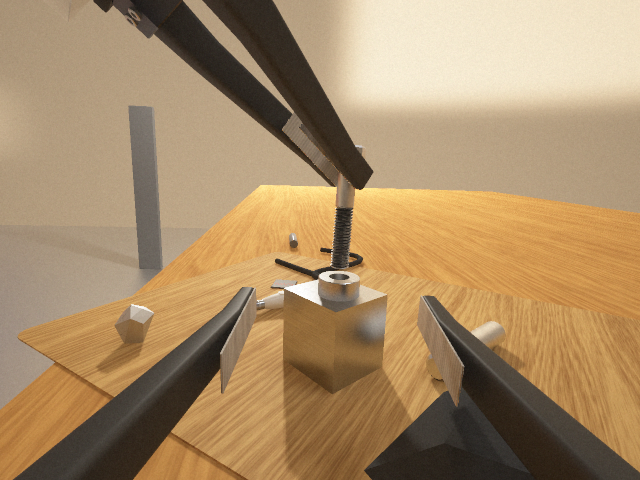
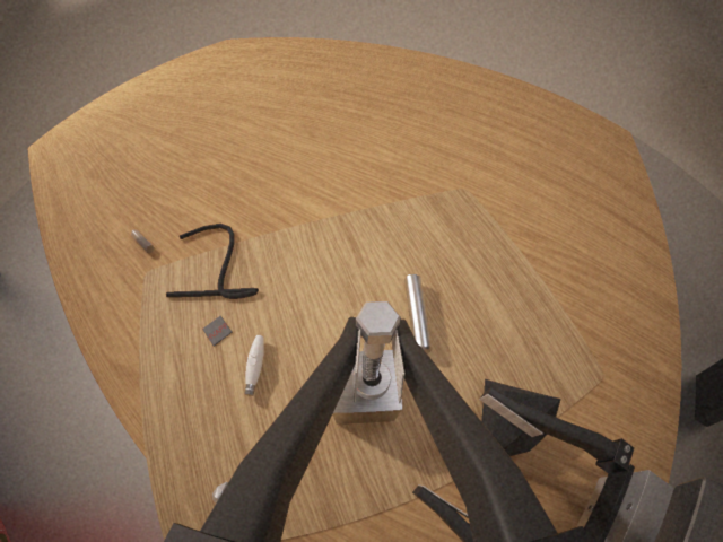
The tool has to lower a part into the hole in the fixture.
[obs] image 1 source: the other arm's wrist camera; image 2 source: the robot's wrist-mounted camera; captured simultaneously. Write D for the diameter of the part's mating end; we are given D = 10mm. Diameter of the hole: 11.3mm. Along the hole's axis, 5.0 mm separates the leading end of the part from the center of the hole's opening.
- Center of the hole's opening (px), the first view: (339, 276)
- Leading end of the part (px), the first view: (339, 266)
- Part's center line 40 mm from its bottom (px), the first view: (345, 192)
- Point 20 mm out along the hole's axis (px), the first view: (341, 240)
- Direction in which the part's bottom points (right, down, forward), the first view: [-0.07, 0.98, 0.20]
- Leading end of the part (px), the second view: (370, 373)
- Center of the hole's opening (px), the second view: (372, 377)
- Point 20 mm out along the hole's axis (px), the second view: (373, 366)
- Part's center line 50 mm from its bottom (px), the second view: (376, 333)
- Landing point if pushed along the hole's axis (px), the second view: (369, 375)
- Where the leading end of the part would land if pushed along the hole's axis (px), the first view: (339, 275)
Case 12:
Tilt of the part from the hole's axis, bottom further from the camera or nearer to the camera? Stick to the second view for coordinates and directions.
Nearer
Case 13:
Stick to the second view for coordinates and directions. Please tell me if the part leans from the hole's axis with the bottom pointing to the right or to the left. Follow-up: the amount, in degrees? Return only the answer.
Left, 1°
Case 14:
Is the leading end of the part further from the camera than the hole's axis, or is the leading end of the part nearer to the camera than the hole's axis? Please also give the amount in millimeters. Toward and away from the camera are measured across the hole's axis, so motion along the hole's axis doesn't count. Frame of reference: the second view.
Further, 0.9 mm
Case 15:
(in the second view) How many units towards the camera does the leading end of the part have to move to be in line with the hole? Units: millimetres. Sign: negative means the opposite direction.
0.9
